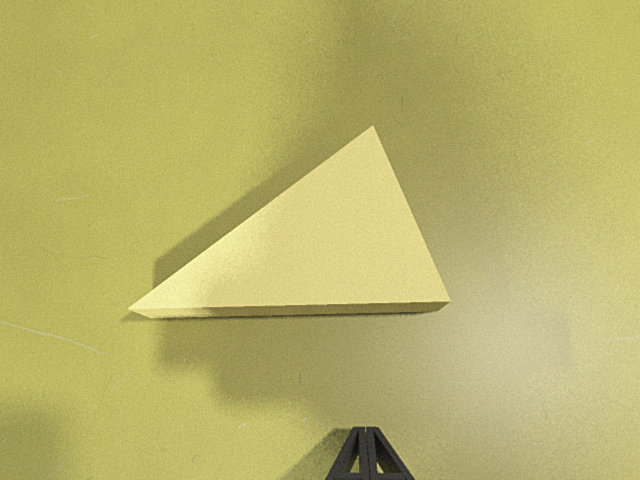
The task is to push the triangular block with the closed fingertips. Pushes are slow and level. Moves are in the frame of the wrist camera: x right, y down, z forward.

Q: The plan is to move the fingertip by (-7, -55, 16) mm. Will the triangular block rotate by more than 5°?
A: Yes.
